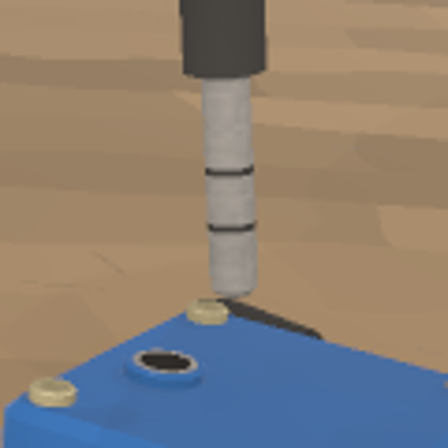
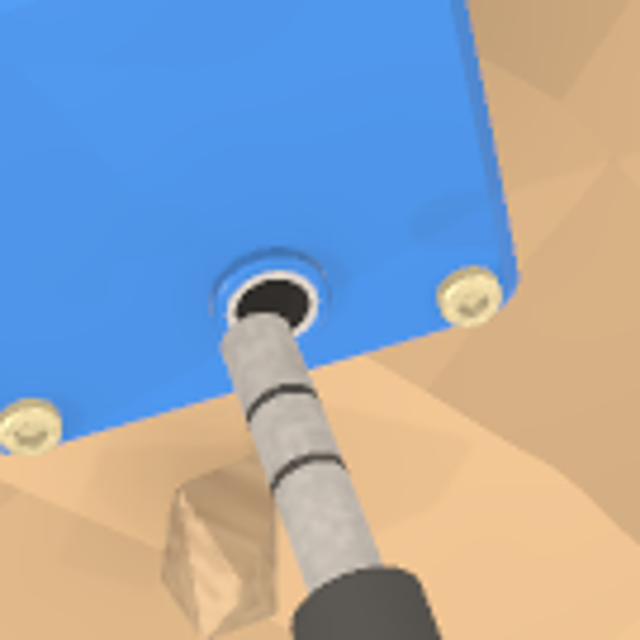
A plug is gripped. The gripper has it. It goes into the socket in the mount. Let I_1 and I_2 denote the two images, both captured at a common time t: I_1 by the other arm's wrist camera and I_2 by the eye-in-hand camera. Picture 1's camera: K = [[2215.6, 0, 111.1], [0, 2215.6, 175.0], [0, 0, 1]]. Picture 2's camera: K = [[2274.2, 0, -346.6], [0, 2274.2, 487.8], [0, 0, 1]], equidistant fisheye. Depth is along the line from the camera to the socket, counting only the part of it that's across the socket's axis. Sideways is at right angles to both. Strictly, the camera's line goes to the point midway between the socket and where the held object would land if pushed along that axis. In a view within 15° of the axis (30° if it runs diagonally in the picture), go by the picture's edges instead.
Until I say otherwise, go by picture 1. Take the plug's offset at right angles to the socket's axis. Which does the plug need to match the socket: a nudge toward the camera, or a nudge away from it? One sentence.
It needs a nudge away from the camera.

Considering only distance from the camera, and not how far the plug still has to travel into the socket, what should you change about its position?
Move it farther from the camera

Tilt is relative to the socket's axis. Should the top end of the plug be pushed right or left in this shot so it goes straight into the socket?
Right.

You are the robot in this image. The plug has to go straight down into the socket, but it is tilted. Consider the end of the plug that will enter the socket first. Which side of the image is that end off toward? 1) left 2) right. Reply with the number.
2

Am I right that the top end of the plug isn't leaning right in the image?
Yes

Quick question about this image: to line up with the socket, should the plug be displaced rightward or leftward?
It should be displaced leftward.

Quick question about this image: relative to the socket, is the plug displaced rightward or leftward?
It's displaced rightward.

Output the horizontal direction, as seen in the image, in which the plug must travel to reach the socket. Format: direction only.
left
